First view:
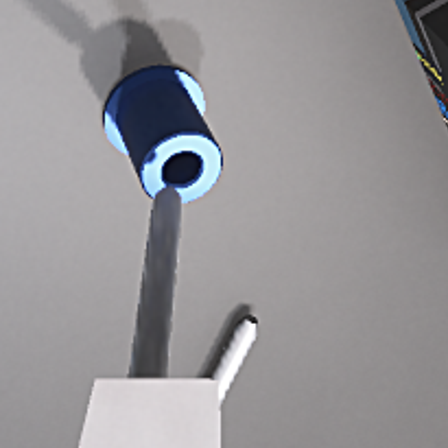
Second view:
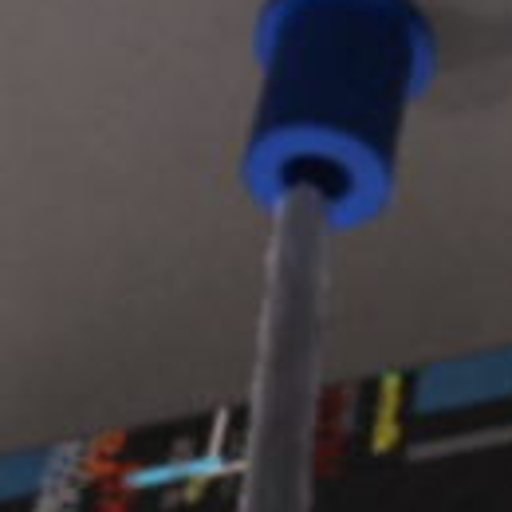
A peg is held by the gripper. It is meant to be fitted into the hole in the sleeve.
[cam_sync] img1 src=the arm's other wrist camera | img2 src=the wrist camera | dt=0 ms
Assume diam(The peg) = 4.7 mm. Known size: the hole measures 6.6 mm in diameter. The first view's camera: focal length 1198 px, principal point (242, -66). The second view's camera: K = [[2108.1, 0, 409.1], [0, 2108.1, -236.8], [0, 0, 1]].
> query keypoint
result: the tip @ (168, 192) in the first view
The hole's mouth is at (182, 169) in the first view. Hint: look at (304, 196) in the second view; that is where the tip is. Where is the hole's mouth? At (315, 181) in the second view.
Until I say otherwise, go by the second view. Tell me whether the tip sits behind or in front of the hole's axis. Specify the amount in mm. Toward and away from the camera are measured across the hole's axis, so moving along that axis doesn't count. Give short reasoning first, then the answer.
The second view: tip at (304, 196), hole at (315, 181)
The first view: tip at (168, 192), hole at (182, 169)
Let g be the gap along the axis, d the offset away from the second view's camera, and s the offset to the right in the second view
s ≈ -0.7 mm
In the second view it looks 1.5 mm out along the axis: 0.75 g + 0.66 d = 1.5
In the first view it looks -3.5 mm across the axis (right is positive): 0.84 d + 0.54 s = -3.5
Solving: g = 5.3 mm, d = -3.7 mm
=> 3.7 mm in front
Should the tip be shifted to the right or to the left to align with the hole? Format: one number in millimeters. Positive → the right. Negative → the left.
0.7
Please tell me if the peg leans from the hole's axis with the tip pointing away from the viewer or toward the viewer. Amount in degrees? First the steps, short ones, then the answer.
If it were straight, the peg would be seen about 49° from end-on
It's seen about 29° from end-on
Its tail end leans 49 - 29 = 20° toward the viewer, so its tip points away from the viewer
=> 20° away
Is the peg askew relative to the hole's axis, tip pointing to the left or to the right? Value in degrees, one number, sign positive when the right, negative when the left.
-3
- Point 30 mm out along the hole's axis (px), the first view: (242, 291)
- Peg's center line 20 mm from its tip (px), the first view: (160, 264)
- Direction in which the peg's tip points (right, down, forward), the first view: [0.00, -0.30, 0.95]
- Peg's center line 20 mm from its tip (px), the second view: (292, 319)
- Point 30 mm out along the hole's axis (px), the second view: (256, 459)
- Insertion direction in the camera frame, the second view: [0.12, -0.59, 0.80]
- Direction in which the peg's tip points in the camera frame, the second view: [0.00, -0.30, 0.95]
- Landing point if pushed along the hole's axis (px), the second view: (313, 153)
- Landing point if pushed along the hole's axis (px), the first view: (160, 173)
